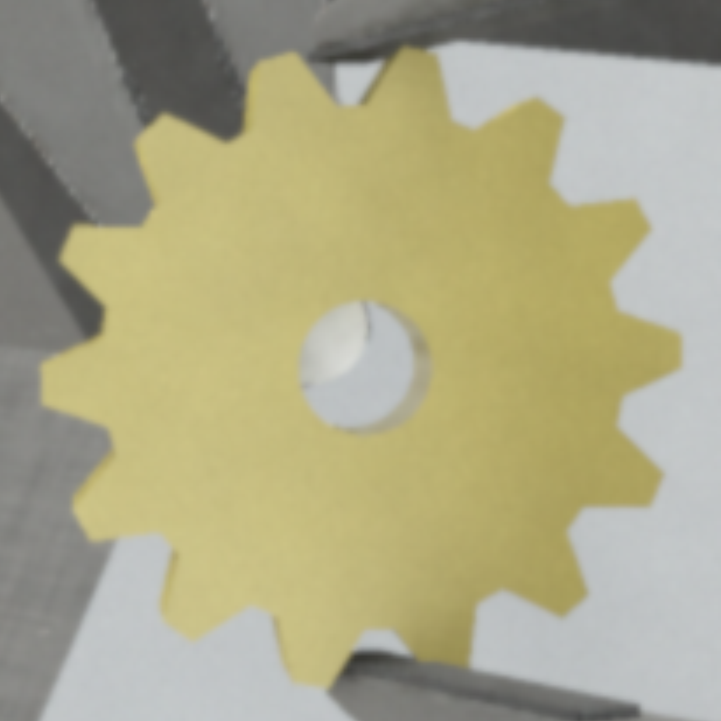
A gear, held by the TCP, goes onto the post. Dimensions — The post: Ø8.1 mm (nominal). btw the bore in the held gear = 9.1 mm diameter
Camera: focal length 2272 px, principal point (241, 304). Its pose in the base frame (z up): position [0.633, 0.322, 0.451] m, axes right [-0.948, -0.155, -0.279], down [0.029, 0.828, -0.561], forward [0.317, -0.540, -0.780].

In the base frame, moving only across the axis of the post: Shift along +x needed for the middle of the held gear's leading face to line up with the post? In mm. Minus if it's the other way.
2.3
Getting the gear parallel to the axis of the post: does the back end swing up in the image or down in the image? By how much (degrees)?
1° up
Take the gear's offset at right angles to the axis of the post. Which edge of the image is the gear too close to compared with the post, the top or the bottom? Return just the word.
bottom
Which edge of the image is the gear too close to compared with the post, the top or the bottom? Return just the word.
bottom
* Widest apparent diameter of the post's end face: 111 px
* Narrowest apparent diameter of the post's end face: 110 px
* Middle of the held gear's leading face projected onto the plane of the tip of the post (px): (346, 362)
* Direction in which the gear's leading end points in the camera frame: [-0.07, -0.01, 1.00]
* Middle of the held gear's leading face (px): (350, 363)
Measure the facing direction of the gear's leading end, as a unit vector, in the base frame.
[0.39, -0.54, -0.75]
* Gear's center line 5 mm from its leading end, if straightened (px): (356, 364)
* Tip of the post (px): (311, 327)
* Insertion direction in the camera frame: [-0.04, 0.01, 1.00]
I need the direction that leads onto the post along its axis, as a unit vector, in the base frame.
[0.35, -0.53, -0.77]
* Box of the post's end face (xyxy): [256, 272, 366, 383]
